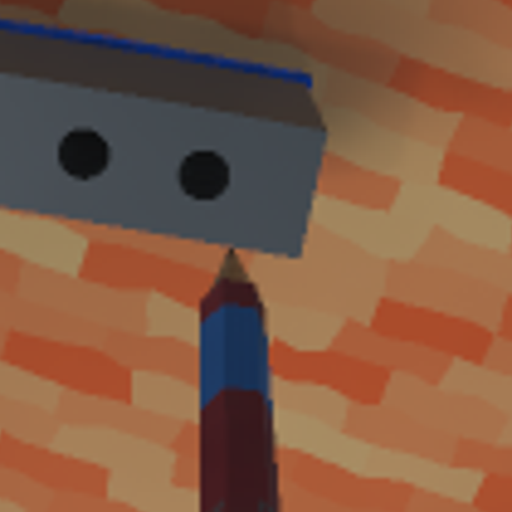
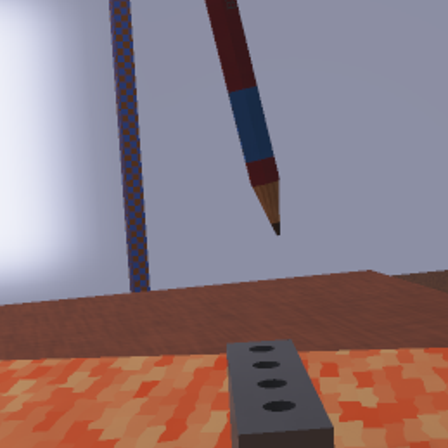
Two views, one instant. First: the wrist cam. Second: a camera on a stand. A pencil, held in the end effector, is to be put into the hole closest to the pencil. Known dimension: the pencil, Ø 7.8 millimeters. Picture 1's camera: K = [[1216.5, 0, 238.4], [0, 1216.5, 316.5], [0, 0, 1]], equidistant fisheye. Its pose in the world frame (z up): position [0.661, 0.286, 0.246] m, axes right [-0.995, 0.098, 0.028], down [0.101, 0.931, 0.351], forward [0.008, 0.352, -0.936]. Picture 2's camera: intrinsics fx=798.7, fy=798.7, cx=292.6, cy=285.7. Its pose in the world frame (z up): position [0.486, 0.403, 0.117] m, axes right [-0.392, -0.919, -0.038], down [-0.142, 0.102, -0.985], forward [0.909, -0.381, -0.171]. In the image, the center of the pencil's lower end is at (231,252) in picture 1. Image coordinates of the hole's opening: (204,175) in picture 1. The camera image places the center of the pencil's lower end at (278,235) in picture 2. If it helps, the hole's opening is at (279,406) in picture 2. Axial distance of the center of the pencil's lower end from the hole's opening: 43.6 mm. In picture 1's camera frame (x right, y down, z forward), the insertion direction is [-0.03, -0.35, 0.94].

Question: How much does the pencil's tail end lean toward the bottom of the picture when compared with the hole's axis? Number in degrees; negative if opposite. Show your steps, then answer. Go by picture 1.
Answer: Leading end at (231,252)
30 mm back along its center line: (236,388)
If it were straight, that would be at (237,337)
The difference has a component of 52.9 px toward the bottom of the picture
At about 8.67 px/mm, that's 52.9 / 8.67 = 6.1 mm
Its tail end leans asin(6.1 / 30) = 12° that way, so its leading end points toward the top of the picture
So: 12
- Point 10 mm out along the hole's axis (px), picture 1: (204,190)
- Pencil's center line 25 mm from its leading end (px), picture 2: (252,131)
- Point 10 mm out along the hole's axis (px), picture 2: (277,367)
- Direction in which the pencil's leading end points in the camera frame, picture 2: [0.23, 0.95, 0.22]
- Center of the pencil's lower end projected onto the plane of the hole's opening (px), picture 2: (285,409)
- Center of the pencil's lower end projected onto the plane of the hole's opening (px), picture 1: (225,171)
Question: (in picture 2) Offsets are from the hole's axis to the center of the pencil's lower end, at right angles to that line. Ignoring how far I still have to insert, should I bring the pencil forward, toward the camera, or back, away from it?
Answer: I should bring it back.
